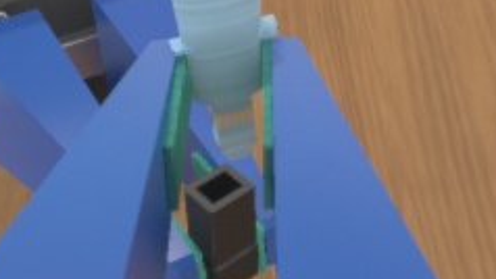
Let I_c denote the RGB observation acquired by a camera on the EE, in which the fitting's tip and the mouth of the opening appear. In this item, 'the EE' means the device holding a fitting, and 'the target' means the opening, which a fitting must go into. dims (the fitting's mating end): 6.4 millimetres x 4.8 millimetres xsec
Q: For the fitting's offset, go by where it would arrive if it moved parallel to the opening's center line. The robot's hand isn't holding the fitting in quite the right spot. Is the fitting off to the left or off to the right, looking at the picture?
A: It's off to the right.
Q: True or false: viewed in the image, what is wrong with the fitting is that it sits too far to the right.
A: True
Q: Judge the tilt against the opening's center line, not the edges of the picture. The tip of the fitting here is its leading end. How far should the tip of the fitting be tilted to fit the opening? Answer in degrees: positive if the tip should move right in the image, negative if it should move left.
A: -3°
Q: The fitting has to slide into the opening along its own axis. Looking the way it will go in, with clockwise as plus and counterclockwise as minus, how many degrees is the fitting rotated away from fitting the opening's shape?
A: +23°
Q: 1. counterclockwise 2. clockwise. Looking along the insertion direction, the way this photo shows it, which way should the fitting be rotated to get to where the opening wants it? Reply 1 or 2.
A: 1
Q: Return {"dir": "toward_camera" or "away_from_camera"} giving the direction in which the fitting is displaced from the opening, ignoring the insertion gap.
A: {"dir": "toward_camera"}
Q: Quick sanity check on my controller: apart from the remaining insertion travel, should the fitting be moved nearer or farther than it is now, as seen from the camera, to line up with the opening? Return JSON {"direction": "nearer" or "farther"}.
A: {"direction": "farther"}
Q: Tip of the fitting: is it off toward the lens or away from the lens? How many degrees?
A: Toward the lens, 4°
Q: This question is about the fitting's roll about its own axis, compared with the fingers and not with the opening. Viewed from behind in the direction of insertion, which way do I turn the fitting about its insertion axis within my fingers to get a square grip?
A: Clockwise
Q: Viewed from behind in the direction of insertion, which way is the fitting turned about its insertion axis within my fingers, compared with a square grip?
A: Anticlockwise
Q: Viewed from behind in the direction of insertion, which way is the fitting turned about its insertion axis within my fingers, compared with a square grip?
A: Anticlockwise
